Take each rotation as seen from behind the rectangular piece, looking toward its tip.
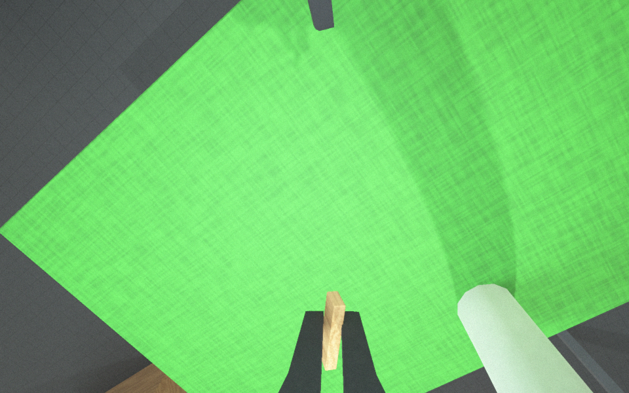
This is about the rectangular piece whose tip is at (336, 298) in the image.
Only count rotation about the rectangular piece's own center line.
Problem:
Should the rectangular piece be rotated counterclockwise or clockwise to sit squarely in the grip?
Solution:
counterclockwise
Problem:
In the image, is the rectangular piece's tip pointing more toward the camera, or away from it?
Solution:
toward
